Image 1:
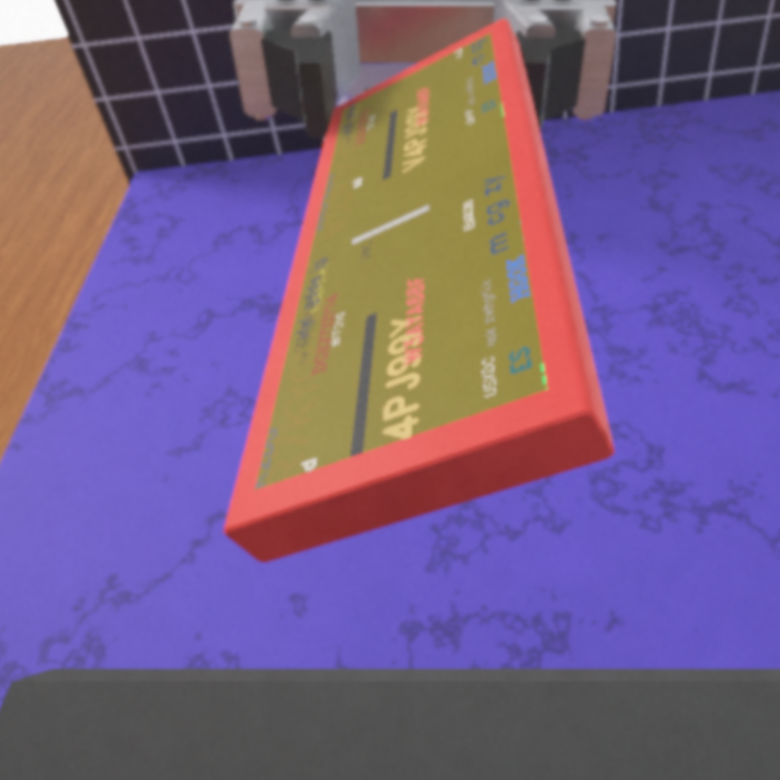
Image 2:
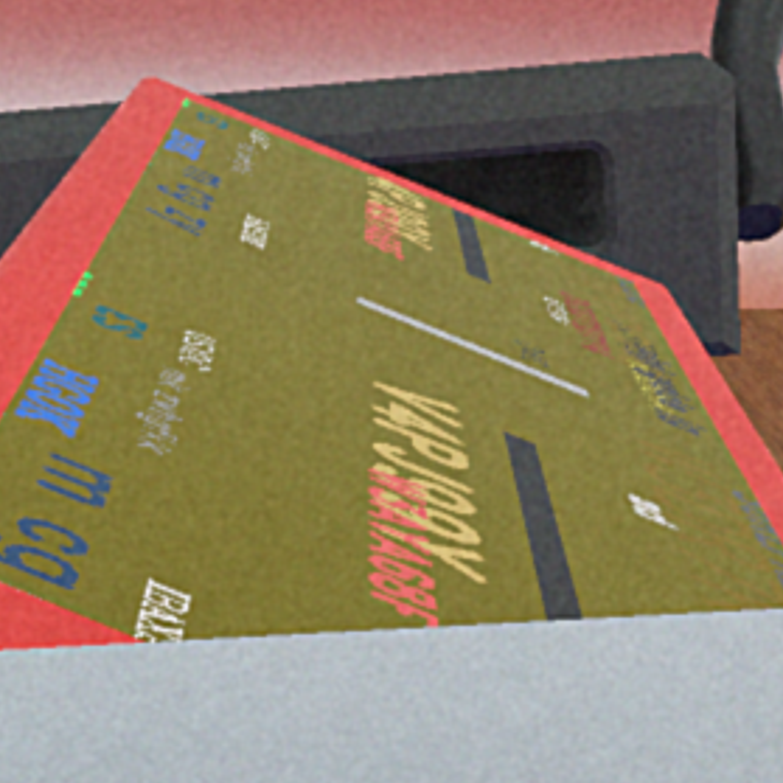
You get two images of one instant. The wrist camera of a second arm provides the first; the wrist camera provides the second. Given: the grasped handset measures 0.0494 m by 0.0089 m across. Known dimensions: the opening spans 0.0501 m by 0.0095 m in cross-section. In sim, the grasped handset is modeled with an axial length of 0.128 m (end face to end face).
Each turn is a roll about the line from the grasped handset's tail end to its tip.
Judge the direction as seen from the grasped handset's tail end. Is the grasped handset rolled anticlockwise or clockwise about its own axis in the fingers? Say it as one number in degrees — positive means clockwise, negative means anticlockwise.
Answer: 27

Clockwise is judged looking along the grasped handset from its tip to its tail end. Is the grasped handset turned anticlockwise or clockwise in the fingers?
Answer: anticlockwise
